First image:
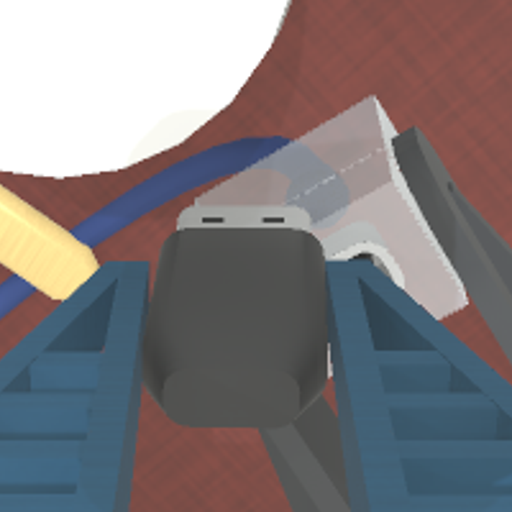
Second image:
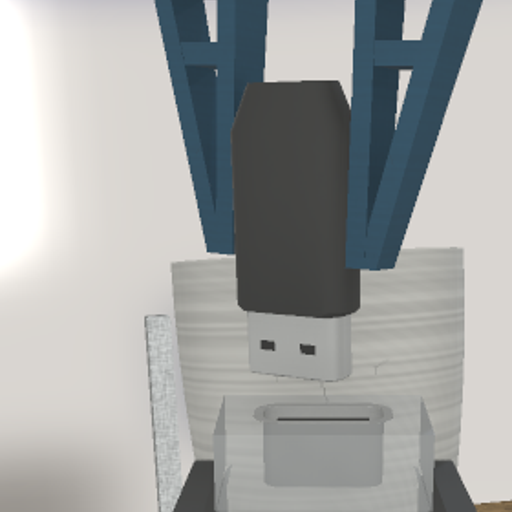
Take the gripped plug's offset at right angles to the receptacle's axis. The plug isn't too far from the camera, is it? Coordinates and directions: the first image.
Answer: No, it isn't.

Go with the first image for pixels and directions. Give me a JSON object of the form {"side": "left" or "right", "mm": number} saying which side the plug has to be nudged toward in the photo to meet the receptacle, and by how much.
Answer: {"side": "right", "mm": 9}

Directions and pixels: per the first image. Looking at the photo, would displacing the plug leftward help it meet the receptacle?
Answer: No

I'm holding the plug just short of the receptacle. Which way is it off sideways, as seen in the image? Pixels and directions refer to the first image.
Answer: Left.

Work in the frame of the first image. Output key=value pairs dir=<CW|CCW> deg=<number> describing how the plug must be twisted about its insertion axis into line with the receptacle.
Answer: dir=CCW deg=32

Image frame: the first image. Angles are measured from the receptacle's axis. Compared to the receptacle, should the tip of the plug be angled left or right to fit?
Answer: Left.

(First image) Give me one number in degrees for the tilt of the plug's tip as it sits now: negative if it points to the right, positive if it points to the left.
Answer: -2°
